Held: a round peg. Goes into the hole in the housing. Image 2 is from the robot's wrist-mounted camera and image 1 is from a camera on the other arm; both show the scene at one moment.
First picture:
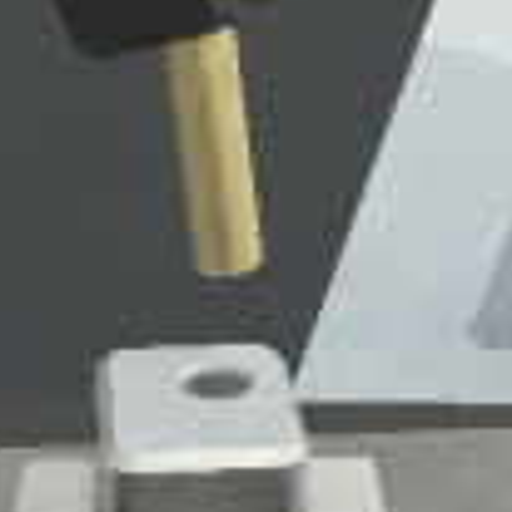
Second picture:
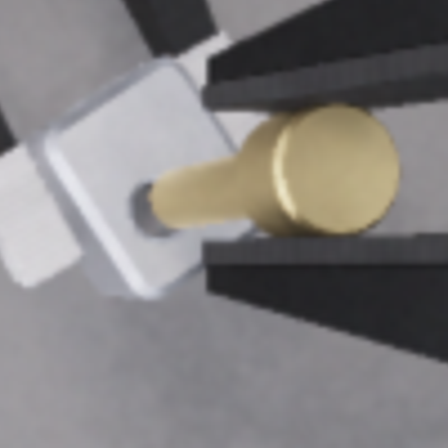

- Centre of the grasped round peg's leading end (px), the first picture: [229, 264]
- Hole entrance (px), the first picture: [216, 380]
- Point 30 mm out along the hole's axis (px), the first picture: [216, 95]
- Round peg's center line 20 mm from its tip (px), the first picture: [201, 63]
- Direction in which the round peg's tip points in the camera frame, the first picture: [0.11, 0.90, 0.43]
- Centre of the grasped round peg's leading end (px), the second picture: [177, 198]
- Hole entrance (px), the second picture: [161, 209]
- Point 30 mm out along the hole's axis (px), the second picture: [239, 197]
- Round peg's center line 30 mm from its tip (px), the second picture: [308, 174]
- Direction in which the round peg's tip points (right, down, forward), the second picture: [-0.23, 0.03, 0.97]
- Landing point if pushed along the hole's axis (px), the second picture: [147, 203]
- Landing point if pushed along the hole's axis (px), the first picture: [228, 386]
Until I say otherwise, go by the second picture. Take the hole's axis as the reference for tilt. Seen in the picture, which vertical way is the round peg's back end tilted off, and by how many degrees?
Up, 2°
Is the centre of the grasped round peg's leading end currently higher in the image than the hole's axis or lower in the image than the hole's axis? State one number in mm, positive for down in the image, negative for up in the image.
-0.6
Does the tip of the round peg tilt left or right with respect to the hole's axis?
Left
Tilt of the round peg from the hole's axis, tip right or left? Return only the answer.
Left
